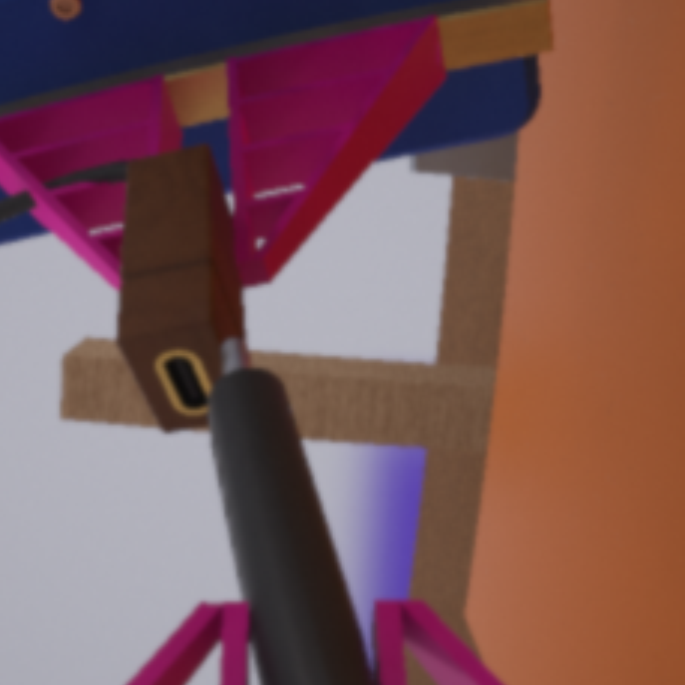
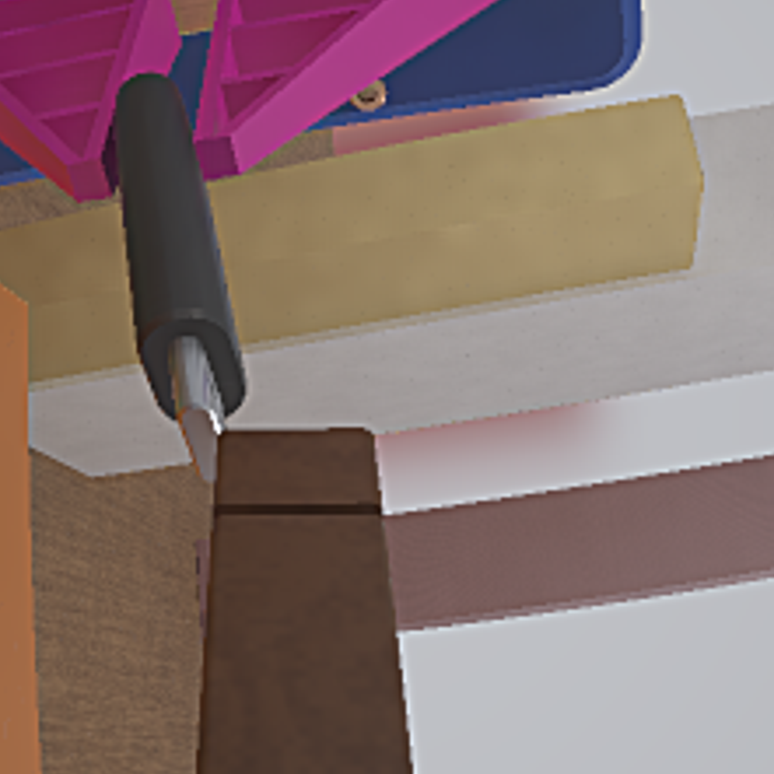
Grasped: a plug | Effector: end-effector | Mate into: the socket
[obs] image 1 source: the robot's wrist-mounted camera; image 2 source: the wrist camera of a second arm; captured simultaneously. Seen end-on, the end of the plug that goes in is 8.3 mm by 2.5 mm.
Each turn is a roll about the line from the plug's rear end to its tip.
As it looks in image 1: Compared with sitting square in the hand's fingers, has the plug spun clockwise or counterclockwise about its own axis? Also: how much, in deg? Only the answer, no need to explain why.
1.3° counterclockwise
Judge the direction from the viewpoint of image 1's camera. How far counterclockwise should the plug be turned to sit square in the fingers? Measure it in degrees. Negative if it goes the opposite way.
-1.3
